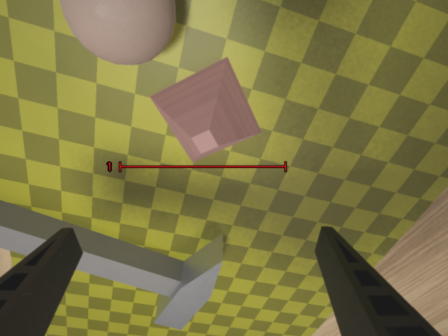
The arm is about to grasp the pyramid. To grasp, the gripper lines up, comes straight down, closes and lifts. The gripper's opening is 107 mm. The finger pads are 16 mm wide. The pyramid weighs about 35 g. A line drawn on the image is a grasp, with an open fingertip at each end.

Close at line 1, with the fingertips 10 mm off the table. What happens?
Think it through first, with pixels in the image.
Open fingertips: [120, 166] and [285, 166]
Way in: clear.
The fingers overlap it by 3 mm from their tips.
They meet a corner or a slope.
That's too steep for friction to hold.
Answer: It slips out as the fingers close.
